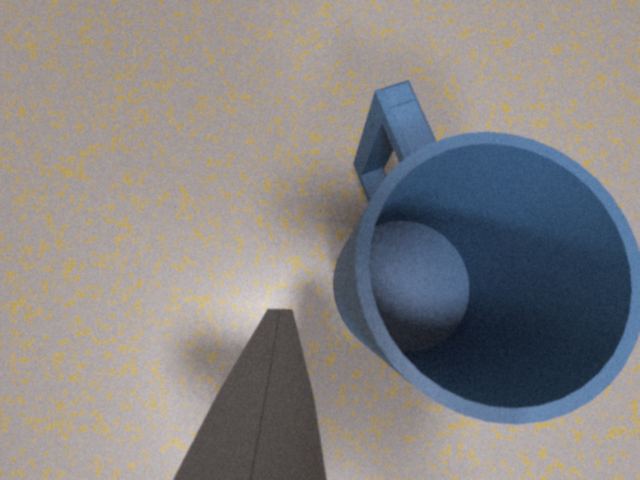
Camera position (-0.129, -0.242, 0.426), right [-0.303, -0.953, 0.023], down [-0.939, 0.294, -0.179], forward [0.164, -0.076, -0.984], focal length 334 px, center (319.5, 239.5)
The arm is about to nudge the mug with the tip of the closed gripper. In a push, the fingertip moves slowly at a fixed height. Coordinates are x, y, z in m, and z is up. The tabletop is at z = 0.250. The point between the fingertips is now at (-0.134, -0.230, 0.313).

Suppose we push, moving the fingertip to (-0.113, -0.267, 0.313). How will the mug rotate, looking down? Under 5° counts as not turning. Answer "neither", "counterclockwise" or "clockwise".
clockwise
